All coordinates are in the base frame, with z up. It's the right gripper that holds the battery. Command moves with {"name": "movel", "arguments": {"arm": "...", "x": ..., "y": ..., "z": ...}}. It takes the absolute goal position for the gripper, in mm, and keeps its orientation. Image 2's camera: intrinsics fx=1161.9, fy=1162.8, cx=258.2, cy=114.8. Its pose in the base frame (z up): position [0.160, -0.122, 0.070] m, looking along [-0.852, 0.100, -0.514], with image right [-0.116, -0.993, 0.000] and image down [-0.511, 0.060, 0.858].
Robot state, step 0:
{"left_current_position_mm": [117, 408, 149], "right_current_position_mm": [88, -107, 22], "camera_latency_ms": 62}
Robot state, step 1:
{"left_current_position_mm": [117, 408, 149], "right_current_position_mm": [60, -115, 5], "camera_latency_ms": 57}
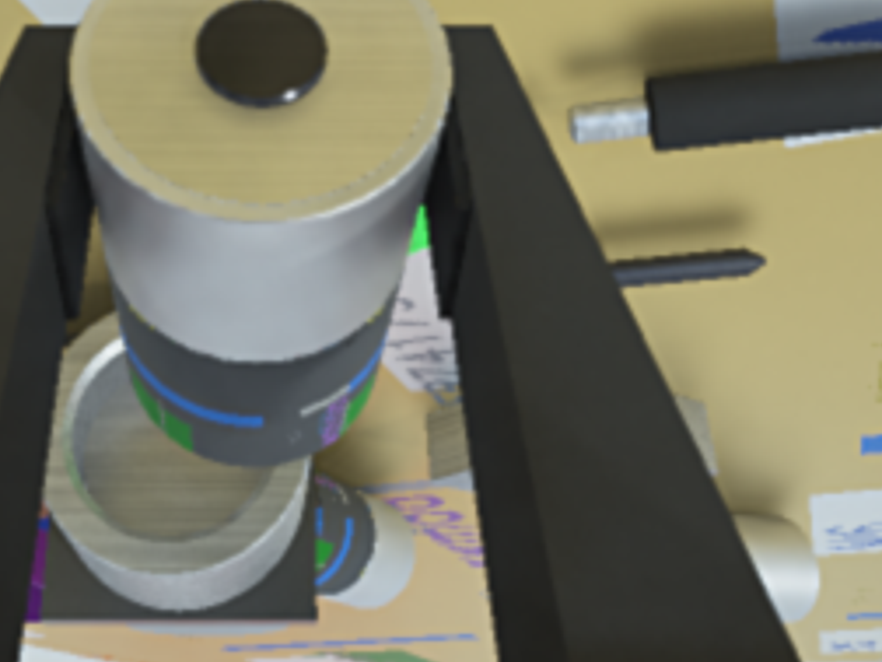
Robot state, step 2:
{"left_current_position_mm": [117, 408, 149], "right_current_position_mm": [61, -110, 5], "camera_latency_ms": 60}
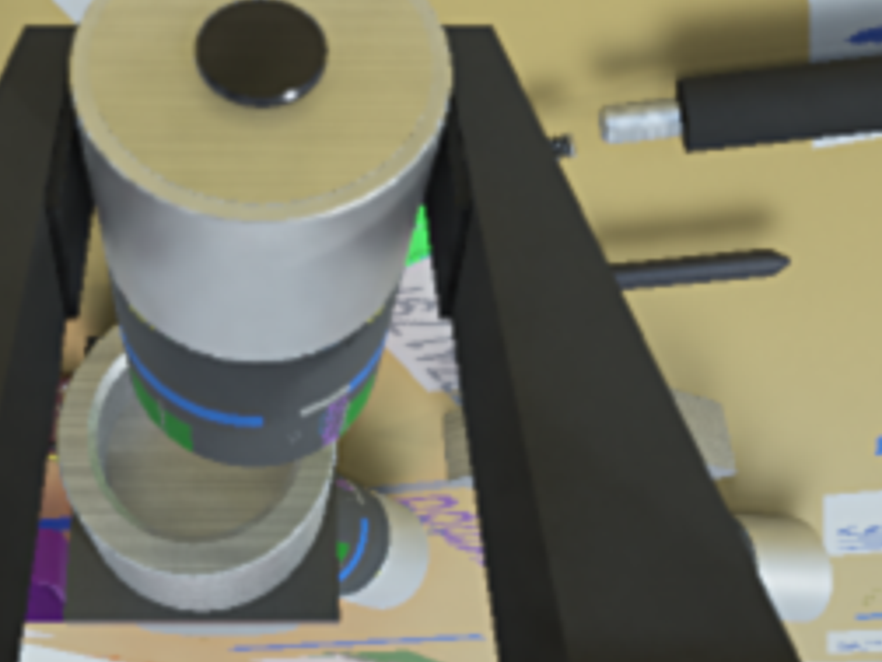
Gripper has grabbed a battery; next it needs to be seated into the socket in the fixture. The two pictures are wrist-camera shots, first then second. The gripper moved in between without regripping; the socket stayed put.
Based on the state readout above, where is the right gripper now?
[61, -110, 5]

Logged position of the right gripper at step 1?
[60, -115, 5]
